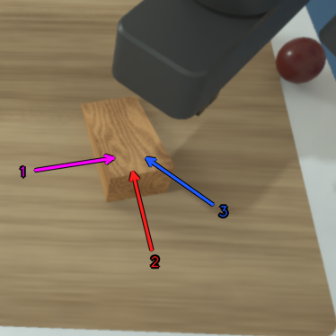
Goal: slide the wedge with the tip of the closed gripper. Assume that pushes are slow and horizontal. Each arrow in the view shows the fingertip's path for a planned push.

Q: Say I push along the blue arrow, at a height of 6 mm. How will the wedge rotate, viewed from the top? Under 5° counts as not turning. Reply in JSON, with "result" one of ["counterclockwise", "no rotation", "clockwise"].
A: {"result": "no rotation"}
